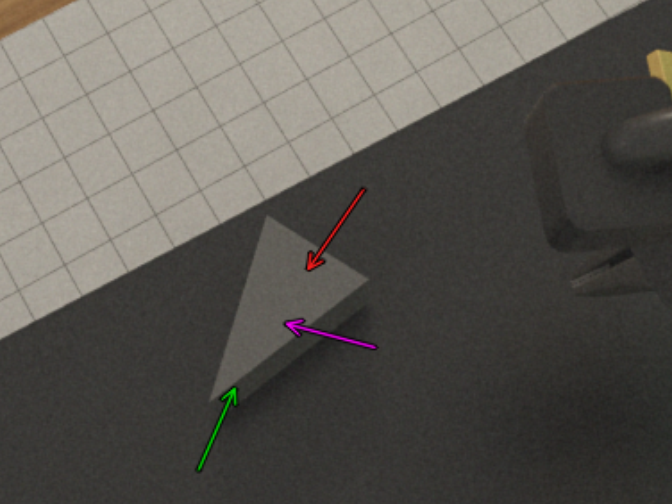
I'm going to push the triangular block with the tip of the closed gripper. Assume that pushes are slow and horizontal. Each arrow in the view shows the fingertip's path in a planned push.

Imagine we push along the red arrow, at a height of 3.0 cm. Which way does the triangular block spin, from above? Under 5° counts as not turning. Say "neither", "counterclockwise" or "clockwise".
neither
